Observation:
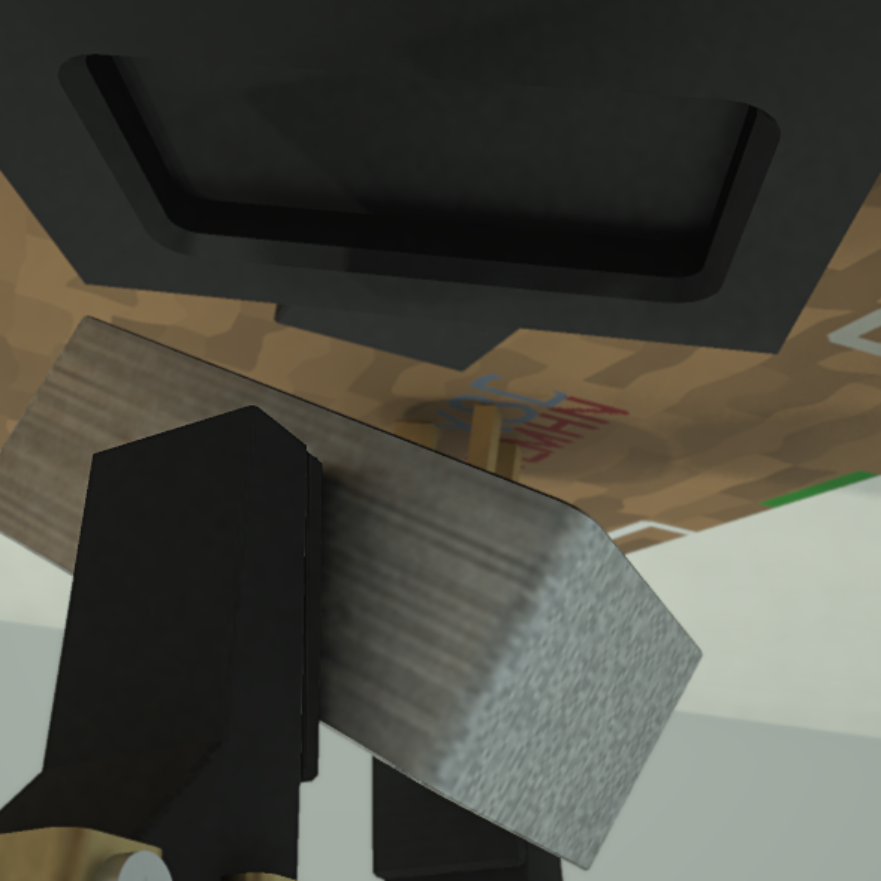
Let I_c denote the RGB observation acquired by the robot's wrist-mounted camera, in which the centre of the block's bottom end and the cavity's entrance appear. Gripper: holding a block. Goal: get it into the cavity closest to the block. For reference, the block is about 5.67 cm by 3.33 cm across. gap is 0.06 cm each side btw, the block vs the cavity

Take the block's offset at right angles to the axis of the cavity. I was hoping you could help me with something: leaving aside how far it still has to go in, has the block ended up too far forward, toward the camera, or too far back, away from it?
forward
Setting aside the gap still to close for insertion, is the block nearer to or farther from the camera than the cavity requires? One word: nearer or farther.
nearer
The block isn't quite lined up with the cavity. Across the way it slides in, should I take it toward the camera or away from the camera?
away
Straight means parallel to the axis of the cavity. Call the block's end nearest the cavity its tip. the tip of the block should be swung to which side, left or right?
left
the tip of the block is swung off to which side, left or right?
right
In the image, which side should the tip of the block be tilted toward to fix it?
Left
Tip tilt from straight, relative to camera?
5° toward the camera.
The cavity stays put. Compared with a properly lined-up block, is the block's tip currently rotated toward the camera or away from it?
The tip is rotated 5° toward the camera.
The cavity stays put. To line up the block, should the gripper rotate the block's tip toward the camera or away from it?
Rotate the tip 5° away from the camera.
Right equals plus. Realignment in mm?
-1.1 mm
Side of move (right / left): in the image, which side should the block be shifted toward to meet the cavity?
Left
